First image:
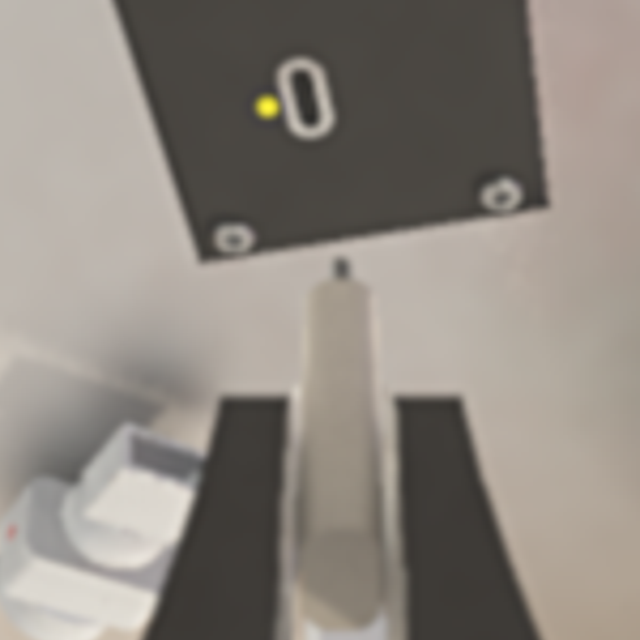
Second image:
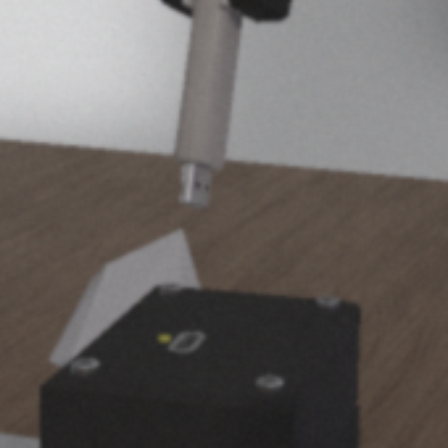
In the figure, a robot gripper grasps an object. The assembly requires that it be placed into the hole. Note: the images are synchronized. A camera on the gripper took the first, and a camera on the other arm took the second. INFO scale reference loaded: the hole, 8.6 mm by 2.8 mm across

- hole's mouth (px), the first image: [305, 98]
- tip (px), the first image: [341, 293]
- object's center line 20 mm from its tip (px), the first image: [341, 392]
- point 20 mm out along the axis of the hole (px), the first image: [312, 225]
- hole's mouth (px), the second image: [187, 341]
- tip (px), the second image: [193, 205]
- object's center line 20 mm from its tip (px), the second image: [208, 91]
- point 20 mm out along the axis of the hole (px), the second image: [189, 231]
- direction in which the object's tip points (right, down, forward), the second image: [-0.10, 0.97, -0.24]
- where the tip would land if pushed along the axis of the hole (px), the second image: [189, 351]
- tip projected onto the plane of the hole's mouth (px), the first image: [329, 126]
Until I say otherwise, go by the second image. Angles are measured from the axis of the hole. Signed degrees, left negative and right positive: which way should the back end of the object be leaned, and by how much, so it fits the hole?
-6°
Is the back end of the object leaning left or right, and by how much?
Right, 6°
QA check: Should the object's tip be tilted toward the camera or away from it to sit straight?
The tip should be tilted 18° away from the camera.
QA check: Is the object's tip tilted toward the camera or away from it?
The tip is tilted 18° toward the camera.
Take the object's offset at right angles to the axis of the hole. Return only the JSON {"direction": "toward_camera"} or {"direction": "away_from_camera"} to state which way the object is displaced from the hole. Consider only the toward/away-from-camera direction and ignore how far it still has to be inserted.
{"direction": "toward_camera"}
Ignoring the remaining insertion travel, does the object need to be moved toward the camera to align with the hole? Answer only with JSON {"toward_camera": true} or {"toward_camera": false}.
{"toward_camera": false}
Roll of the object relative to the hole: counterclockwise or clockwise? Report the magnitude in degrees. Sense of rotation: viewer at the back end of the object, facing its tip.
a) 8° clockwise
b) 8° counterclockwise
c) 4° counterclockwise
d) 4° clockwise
a
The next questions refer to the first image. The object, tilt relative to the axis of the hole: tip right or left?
right
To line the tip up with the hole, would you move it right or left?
left
